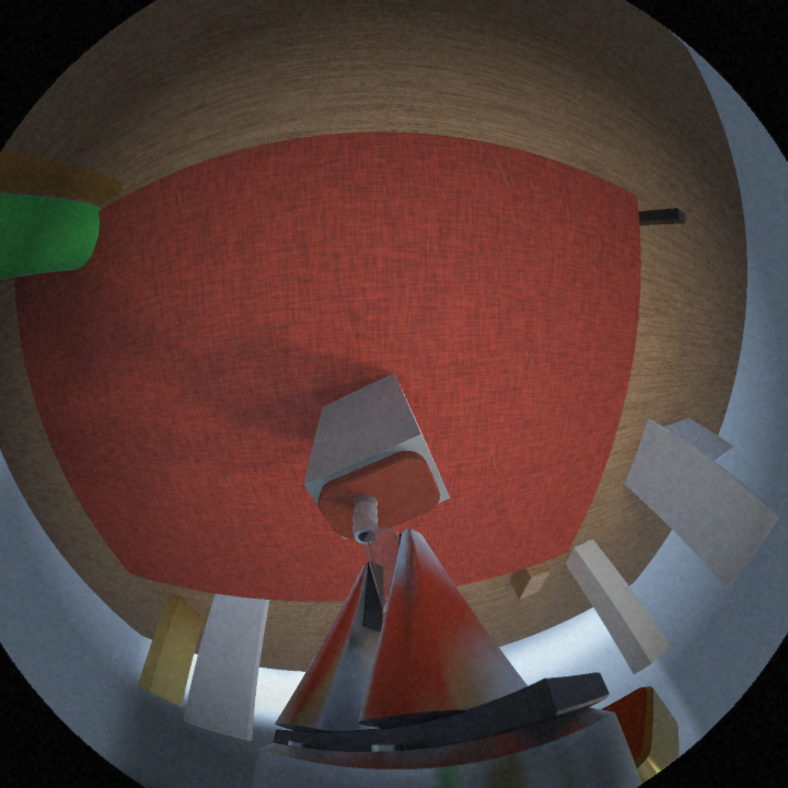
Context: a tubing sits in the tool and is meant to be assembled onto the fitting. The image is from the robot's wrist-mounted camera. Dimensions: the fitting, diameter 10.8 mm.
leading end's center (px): (381, 540)
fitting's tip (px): (365, 537)
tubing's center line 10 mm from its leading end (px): (388, 557)
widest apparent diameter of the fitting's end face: 21 px
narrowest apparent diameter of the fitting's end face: 15 px
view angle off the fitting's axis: 43 degrees
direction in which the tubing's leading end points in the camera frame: [-0.25, -0.23, 0.94]
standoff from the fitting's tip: 2 mm
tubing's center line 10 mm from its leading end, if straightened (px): (383, 559)

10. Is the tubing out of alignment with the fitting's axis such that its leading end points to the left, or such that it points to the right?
left

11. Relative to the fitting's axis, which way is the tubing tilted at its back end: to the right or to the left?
right

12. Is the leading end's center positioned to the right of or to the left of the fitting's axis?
right

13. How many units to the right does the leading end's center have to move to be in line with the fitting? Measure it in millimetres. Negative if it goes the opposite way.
-6
